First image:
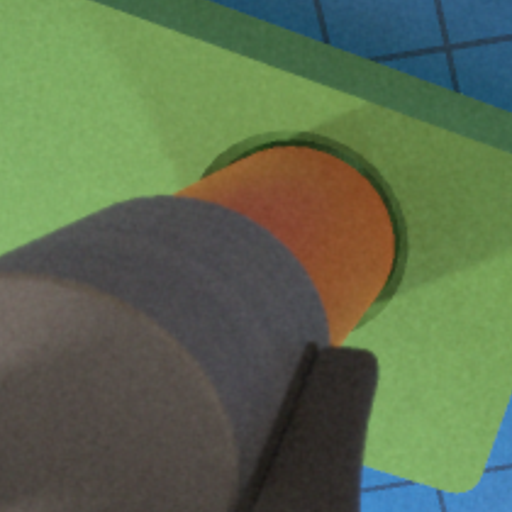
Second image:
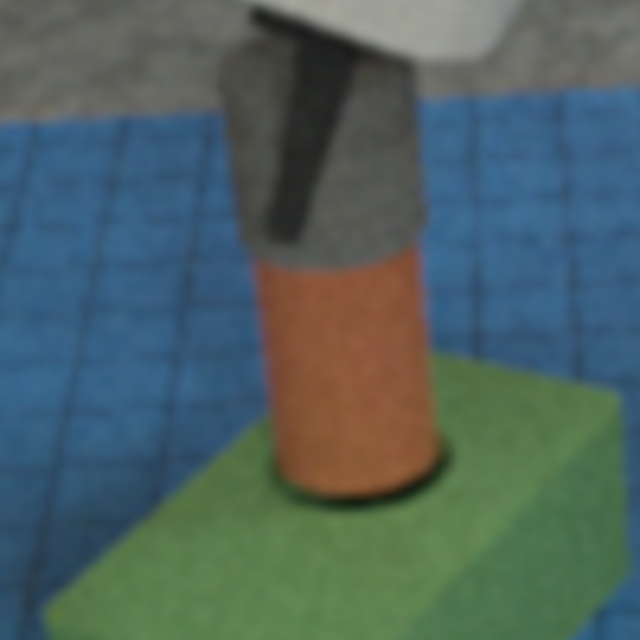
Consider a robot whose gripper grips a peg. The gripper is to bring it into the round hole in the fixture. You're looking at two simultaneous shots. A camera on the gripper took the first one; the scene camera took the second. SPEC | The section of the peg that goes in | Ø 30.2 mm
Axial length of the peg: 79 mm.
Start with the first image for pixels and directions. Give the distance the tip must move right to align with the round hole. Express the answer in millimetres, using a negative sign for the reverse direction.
-1
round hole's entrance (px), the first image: x=298, y=238
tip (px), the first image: x=299, y=239
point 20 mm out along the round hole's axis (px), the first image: x=258, y=273
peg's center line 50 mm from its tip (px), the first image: x=173, y=346
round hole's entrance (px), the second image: x=359, y=460
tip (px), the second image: x=357, y=450
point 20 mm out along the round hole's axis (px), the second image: x=349, y=368
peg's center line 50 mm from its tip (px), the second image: x=331, y=211
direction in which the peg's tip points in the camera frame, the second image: [0.04, 0.85, 0.52]
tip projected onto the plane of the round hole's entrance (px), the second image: x=358, y=458
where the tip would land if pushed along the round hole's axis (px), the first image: x=302, y=237
